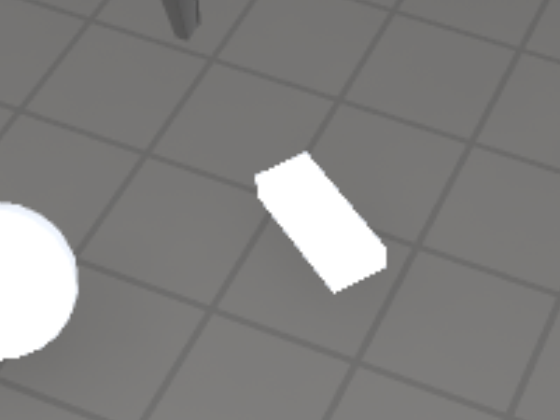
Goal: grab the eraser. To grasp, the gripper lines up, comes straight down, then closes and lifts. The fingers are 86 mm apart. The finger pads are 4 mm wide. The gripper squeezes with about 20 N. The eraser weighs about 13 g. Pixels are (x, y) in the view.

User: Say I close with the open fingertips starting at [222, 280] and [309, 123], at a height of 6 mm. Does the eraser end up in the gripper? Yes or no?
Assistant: No
